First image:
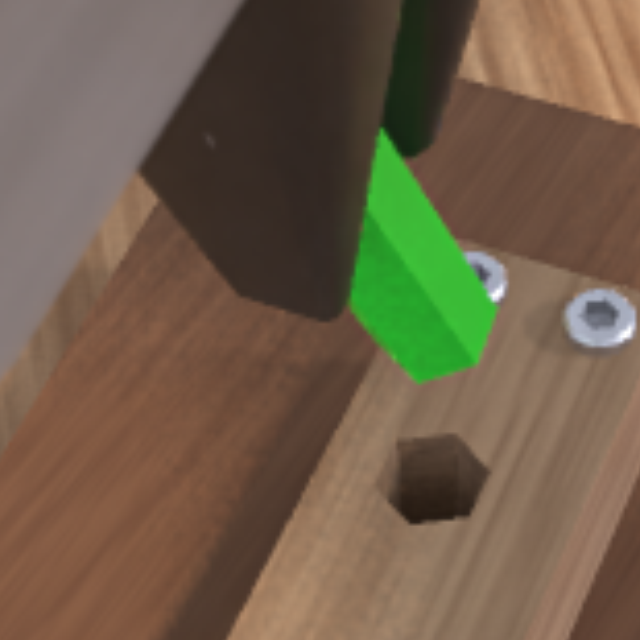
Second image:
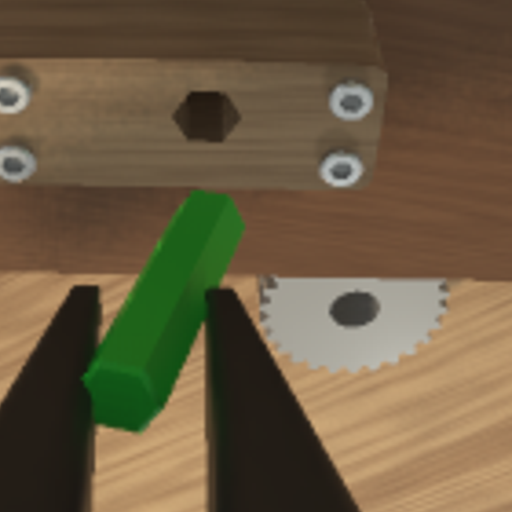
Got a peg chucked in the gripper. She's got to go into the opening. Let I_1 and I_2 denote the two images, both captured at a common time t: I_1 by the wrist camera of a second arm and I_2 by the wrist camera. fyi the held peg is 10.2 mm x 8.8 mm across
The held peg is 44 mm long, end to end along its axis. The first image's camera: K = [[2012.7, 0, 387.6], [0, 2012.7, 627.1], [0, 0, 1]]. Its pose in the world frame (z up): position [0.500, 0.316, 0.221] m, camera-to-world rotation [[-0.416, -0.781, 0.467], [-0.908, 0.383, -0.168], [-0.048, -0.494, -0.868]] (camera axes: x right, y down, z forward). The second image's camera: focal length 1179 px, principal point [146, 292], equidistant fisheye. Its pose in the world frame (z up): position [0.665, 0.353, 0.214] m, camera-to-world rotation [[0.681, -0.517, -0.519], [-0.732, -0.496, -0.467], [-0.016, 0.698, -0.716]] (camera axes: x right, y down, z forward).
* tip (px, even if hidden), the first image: [441, 331]
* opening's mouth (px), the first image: [432, 478]
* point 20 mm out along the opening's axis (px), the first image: [425, 341]
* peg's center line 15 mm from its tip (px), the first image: [374, 238]
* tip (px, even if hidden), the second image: [210, 219]
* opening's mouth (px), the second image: [206, 117]
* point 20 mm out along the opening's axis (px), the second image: [210, 202]
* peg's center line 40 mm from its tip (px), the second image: [128, 380]
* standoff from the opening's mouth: 0.022 m
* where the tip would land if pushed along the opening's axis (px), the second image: [206, 124]
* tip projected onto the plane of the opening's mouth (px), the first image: [447, 482]
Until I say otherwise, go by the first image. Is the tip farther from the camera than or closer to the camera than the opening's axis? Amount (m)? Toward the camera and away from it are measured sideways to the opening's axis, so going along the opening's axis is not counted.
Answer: closer, 0.001 m
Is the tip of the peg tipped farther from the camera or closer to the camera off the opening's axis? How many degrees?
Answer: farther, 9°
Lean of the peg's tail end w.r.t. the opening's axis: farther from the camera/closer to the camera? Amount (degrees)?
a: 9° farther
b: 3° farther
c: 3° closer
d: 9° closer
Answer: d
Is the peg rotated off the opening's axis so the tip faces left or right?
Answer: right
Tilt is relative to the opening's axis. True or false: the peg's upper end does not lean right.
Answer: true
